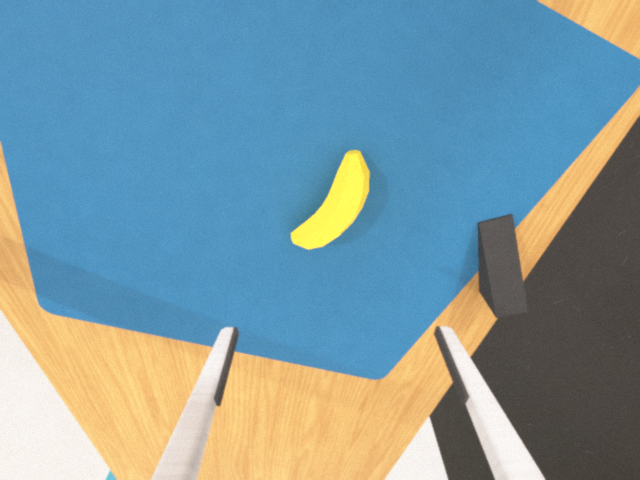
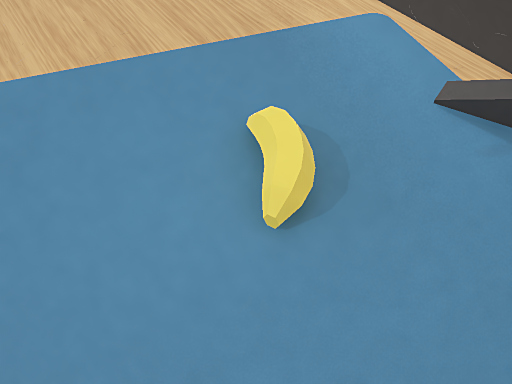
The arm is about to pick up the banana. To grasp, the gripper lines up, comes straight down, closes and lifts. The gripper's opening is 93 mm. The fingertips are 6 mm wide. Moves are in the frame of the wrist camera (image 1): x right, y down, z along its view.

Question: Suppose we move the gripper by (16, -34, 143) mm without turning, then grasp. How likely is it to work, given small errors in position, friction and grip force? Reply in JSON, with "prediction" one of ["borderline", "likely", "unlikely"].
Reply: {"prediction": "unlikely"}

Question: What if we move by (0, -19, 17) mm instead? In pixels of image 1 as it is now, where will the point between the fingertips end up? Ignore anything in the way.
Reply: (335, 285)

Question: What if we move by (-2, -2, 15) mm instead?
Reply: (330, 318)
